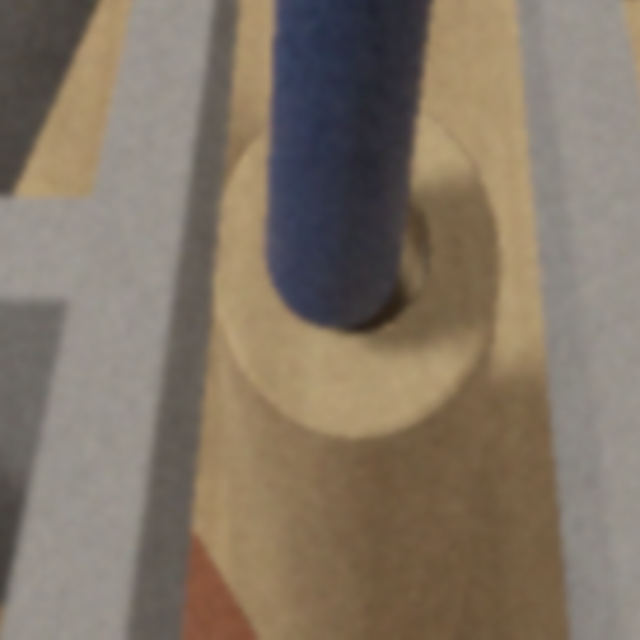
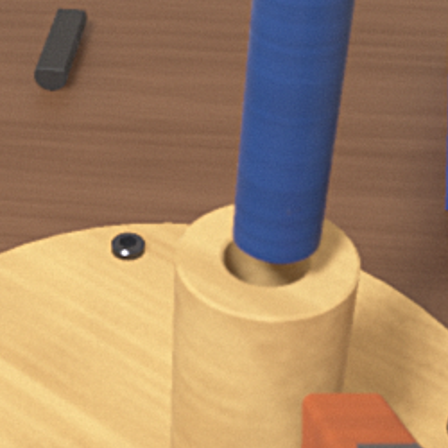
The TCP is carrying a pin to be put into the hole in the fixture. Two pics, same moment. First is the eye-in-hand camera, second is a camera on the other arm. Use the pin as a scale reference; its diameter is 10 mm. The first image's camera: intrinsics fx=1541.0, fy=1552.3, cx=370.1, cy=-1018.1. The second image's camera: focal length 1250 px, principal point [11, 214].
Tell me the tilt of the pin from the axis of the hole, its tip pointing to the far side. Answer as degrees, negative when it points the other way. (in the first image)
0
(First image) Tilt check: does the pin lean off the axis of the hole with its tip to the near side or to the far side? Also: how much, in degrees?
0°
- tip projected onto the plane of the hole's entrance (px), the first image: [332, 281]
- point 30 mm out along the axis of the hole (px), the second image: [285, 34]
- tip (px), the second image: [275, 239]
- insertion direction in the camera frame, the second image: [0.06, 0.78, 0.62]
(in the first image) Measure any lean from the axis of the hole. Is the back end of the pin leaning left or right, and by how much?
Right, 2°
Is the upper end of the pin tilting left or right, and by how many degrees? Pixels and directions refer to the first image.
Right, 2 degrees
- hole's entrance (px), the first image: [357, 246]
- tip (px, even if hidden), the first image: [333, 247]
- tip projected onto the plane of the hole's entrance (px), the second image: [272, 271]
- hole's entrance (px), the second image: [266, 256]
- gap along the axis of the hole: 4.9 mm
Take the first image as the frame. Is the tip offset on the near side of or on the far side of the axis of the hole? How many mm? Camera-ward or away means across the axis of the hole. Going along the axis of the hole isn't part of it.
near side, 2.2 mm
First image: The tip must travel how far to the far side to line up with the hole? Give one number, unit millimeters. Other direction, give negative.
2.2
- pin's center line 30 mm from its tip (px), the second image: [302, 2]
